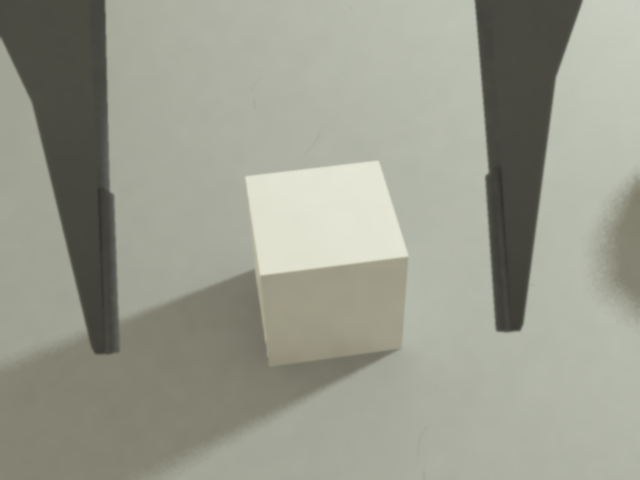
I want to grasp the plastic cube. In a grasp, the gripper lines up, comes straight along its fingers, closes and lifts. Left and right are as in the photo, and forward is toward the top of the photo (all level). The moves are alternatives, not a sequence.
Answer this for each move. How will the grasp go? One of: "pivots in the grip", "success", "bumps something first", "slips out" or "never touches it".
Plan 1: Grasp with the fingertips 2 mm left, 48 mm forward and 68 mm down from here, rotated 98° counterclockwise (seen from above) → bumps something first
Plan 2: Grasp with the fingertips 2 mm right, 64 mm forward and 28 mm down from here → never touches it
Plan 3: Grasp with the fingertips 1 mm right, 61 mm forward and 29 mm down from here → never touches it
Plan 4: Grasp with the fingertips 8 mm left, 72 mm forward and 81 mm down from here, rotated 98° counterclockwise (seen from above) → bumps something first
